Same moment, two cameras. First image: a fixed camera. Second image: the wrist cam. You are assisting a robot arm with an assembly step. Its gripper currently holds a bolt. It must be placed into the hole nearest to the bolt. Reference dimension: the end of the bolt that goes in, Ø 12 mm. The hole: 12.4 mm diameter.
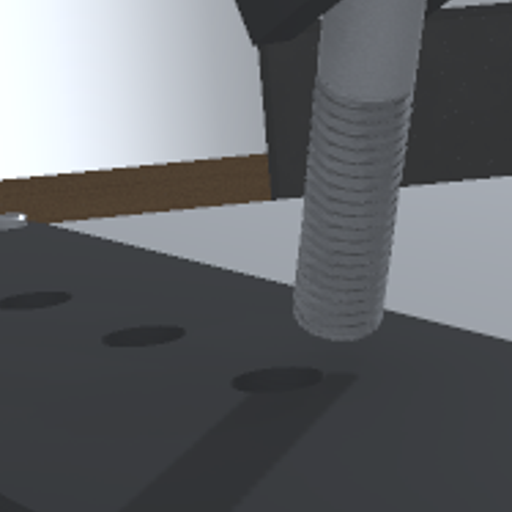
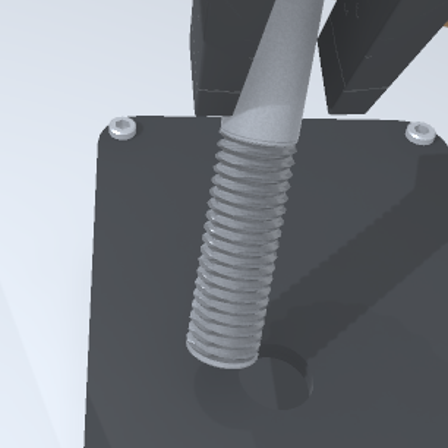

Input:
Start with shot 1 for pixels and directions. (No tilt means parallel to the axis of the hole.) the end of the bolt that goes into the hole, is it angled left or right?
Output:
left
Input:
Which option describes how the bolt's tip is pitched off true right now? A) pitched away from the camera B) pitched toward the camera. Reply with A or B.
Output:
A
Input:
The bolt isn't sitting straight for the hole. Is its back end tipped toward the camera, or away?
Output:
Toward
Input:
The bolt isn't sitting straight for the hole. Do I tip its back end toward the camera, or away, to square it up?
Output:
Away
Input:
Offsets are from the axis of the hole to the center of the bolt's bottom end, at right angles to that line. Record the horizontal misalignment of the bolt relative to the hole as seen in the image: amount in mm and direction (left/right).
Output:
8.4 mm right
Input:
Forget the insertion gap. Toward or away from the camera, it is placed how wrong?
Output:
Too far away from the camera
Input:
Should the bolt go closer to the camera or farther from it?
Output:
Closer
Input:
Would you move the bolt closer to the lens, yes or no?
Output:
Yes
